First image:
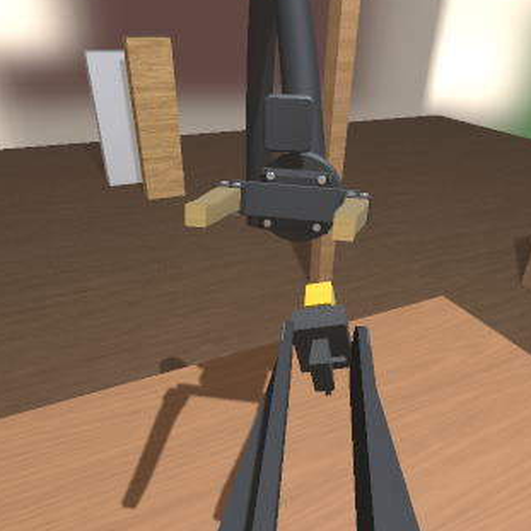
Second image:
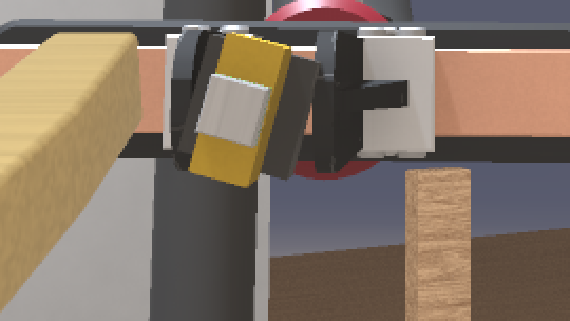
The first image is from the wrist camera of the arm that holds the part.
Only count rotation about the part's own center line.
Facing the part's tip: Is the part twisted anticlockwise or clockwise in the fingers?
clockwise
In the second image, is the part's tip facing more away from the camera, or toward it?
toward
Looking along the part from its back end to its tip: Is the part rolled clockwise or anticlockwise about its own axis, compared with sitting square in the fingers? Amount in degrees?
14 degrees anticlockwise
